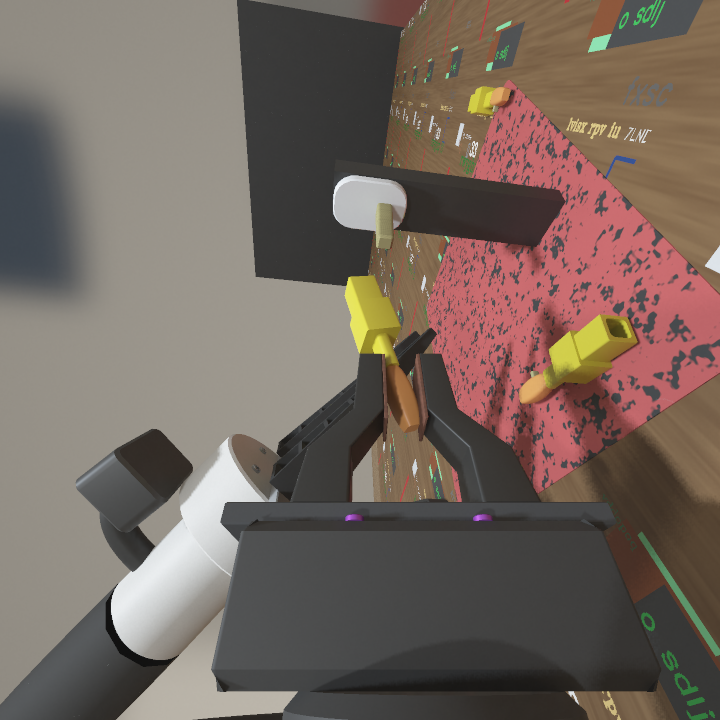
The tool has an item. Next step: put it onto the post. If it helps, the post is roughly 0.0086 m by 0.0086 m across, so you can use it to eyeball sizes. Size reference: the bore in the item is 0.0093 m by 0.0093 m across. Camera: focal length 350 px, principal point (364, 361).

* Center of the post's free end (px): (384, 243)
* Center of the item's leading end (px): (359, 285)
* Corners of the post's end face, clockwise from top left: (379, 237), (391, 239), (389, 249), (377, 247)
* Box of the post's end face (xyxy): [377, 237, 391, 249]
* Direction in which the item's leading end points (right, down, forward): [-0.28, -0.83, 0.49]
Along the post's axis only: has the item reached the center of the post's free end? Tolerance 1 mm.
No
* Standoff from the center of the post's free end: 2.68 cm
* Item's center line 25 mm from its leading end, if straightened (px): (357, 325)
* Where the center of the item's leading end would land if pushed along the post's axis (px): (360, 249)
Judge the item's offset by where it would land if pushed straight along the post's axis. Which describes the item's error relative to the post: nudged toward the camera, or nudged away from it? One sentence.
It's nudged away from the camera.
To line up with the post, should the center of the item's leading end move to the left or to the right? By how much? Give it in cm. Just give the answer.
1.26 cm right
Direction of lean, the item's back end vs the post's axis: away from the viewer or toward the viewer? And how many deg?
4 deg away
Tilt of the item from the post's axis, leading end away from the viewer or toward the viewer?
Toward
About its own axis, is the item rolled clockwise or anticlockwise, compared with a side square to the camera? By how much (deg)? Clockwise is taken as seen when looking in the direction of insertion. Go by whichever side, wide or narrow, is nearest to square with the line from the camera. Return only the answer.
25 deg clockwise
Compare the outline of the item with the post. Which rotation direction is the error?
Clockwise
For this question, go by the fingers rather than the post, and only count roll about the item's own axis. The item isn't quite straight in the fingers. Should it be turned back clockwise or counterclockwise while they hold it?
It should be turned back counterclockwise, 12 degrees.
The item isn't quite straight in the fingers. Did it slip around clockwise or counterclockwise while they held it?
It slipped around clockwise, 12 degrees.
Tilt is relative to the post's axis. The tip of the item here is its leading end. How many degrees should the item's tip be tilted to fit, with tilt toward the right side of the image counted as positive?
17°
